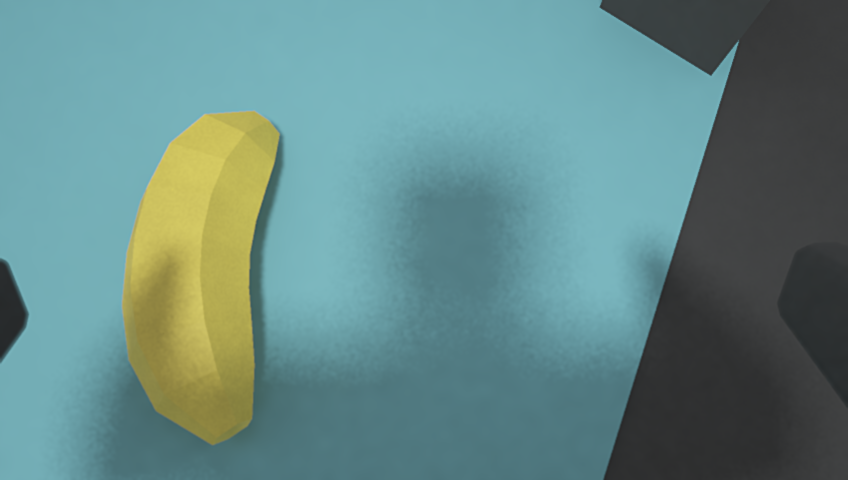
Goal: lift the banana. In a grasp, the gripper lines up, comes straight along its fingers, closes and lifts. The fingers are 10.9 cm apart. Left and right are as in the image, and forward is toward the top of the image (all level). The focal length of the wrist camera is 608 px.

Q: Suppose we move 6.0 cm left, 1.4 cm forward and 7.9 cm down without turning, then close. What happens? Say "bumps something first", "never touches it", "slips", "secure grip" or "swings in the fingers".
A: secure grip
